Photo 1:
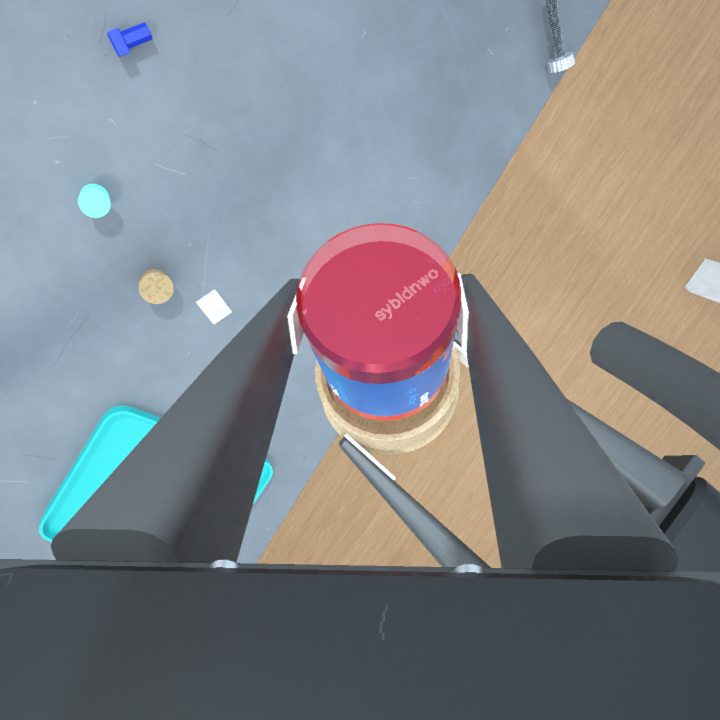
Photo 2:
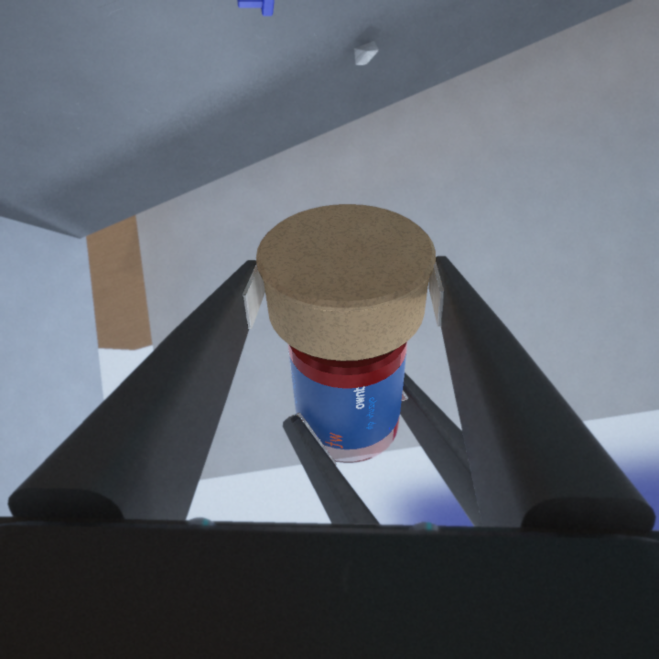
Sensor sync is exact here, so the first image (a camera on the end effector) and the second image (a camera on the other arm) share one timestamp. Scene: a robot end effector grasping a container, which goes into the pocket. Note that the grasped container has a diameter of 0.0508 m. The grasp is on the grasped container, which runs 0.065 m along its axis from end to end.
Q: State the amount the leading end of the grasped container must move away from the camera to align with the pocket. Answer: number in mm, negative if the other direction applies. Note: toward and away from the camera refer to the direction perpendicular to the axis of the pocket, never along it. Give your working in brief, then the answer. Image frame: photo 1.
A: Photo 1: leading end at [386, 361], pocket at [386, 368]
Photo 2: leading end at [347, 326], pocket at [345, 304]
Let g be the gap along the axis, d the offset away from photo 1's camera, and s the offset to the right in photo 1
s ≈ 0.1 mm
In photo 1 it looks 2.8 mm out along the axis: 0.32 g + 0.95 d = 2.8
In photo 2 it looks 9.2 mm out along the axis: 0.77 g - 0.49 d + 0.41 s = 9.2
Solving: g = 11.3 mm, d = -0.9 mm
Final answer: 0.9
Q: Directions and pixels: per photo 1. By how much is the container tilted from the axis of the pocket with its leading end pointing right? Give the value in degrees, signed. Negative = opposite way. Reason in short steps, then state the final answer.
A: Leading end at [386, 361]
50 mm back along its center line: [379, 311]
If it were straight, that would be at [379, 311]
The difference has a component of 0.5 px right
At about 3.05 px/mm, that's 0.5 / 3.05 = 0.2 mm
Its tail end leans asin(0.2 / 50) = 0° that way
Final answer: 0
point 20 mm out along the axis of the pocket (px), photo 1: [384, 352]
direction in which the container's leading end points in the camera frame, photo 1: [0.08, 0.33, 0.94]
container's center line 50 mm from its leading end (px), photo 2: [347, 403]
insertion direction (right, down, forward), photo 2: [-0.03, -0.73, -0.68]
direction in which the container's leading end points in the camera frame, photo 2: [-0.03, -0.73, -0.68]
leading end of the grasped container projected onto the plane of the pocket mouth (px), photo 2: [347, 306]
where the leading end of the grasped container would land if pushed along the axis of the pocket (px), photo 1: [387, 370]
